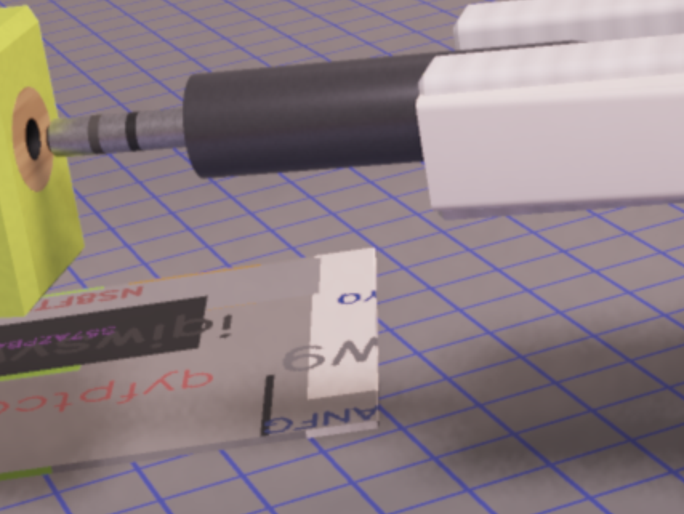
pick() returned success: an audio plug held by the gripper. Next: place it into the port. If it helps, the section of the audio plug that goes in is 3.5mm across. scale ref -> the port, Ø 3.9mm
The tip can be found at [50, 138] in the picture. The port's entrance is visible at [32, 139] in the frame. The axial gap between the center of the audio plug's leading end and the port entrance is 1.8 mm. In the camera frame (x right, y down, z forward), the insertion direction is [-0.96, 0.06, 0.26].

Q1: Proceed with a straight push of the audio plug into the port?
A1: Yes. It's lined up and straight, so slide it straight in.
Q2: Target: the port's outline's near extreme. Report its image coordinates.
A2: [24, 140]
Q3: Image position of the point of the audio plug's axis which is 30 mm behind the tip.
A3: [376, 111]
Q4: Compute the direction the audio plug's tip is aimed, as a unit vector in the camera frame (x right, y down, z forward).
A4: [-0.96, 0.06, 0.25]
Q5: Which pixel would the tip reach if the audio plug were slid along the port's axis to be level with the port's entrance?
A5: [32, 140]
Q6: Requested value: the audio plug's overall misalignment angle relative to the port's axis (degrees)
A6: 0°
